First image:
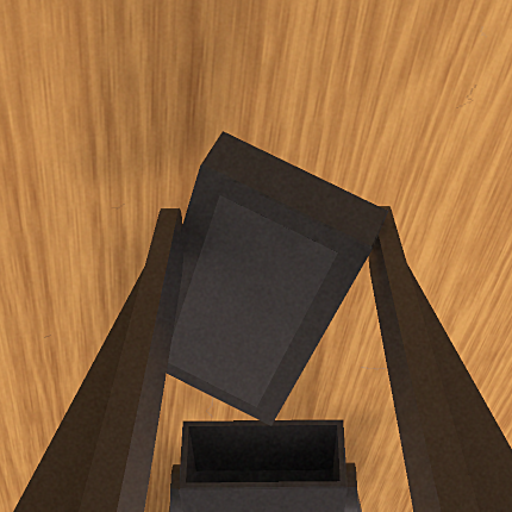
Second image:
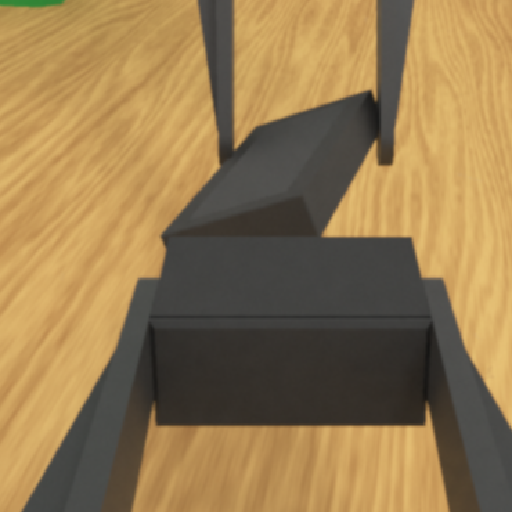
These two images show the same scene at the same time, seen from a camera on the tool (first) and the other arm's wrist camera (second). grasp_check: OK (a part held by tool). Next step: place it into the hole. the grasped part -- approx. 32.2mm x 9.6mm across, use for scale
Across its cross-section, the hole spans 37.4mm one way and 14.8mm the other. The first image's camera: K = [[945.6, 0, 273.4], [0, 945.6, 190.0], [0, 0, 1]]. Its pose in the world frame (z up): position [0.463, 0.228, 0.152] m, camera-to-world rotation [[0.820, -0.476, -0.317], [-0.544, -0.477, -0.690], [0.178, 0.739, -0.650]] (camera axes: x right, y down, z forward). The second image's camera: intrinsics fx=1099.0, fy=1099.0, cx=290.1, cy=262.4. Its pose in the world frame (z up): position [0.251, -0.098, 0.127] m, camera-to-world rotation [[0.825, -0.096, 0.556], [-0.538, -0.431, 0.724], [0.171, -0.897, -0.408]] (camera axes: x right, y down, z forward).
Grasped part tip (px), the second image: (237, 237)
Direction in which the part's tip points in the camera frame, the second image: [-0.25, 0.43, -0.87]
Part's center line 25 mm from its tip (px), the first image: (239, 320)
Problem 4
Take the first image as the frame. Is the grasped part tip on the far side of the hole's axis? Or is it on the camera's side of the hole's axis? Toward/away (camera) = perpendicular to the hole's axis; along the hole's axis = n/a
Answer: Far side
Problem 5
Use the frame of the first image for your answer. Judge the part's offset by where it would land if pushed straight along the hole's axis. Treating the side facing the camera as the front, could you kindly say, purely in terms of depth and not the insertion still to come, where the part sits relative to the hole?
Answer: Behind it
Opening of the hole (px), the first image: (263, 453)
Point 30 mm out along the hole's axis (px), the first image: (260, 395)
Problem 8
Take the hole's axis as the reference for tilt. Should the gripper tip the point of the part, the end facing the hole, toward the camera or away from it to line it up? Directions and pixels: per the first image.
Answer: Toward the camera
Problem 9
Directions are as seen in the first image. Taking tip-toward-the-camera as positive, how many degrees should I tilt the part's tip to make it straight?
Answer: 2 degrees
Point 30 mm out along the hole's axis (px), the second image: (290, 214)
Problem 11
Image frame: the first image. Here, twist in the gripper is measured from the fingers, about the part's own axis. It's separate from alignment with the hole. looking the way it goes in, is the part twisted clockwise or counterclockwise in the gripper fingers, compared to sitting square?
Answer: clockwise
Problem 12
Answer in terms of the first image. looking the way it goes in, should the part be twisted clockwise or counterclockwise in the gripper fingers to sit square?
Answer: counterclockwise
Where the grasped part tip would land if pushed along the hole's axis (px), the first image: (221, 435)
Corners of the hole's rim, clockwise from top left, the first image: (188, 426), (337, 424), (340, 481), (185, 482)
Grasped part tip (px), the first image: (214, 377)
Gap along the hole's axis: 30 mm
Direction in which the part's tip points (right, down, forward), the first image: [-0.25, 0.62, 0.75]
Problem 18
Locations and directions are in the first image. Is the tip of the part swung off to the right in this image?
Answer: No.
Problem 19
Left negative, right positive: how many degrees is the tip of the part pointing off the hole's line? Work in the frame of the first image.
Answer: -15°
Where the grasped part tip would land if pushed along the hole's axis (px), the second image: (230, 308)
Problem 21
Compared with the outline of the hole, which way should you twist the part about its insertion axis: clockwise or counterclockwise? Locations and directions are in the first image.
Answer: Twist it counterclockwise.
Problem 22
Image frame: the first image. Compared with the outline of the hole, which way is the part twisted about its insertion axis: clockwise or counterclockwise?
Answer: It's twisted clockwise.
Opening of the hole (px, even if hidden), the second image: (290, 283)
